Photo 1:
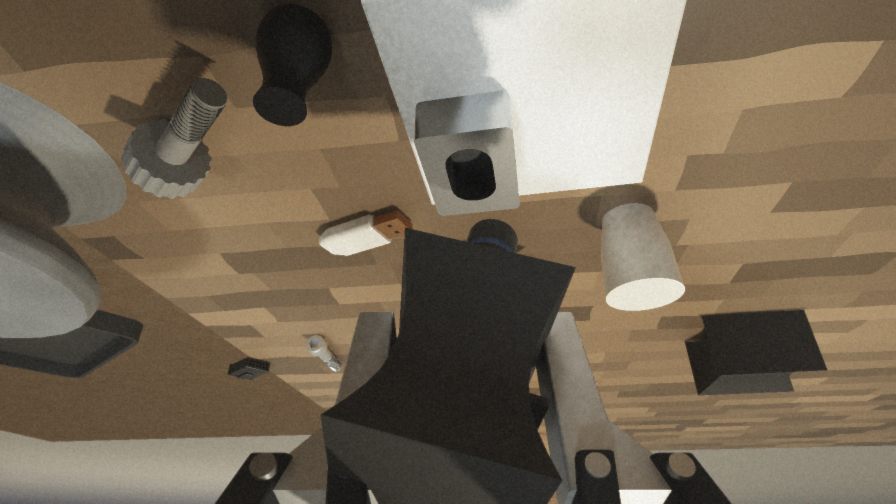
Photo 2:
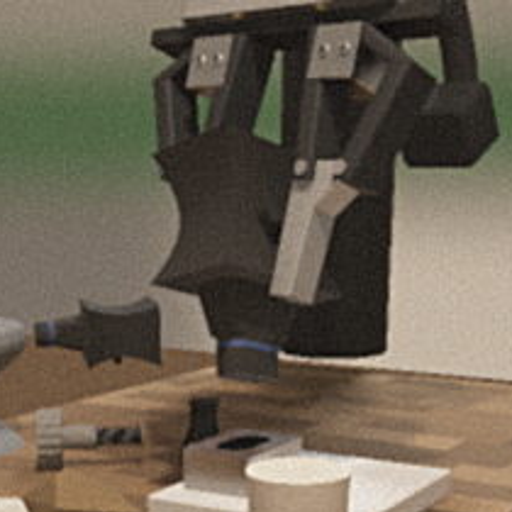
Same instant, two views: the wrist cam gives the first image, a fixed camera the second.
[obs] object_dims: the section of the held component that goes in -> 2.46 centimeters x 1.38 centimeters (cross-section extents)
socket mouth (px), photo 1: (471, 176)
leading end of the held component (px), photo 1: (490, 250)
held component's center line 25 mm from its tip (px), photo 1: (474, 316)
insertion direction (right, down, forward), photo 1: [0.00, -0.86, 0.51]
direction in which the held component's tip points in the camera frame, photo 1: [0.22, -0.66, 0.71]
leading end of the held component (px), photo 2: (247, 377)
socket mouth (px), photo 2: (243, 442)
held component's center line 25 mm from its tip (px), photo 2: (247, 304)
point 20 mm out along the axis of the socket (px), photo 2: (243, 385)
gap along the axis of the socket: 24 mm
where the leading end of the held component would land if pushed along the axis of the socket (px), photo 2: (247, 446)
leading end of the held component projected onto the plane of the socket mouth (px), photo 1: (487, 184)

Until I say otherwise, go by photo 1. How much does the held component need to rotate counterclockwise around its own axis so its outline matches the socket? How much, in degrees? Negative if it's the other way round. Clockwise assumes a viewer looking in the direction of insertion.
14.2

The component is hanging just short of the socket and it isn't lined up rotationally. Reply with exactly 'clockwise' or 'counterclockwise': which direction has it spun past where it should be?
clockwise

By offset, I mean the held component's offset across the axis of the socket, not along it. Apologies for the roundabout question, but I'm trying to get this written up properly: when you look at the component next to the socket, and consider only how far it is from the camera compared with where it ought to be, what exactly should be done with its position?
Move it closer to the camera

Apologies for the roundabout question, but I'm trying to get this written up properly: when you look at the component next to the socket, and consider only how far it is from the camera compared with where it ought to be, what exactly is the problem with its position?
It's too far from the camera

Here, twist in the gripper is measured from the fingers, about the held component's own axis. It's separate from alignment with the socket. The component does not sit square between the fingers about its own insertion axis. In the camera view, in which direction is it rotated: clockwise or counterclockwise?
Clockwise

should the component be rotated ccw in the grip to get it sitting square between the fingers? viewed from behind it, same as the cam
yes

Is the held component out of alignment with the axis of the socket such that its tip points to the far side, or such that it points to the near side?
far side

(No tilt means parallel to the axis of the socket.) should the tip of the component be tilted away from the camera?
no
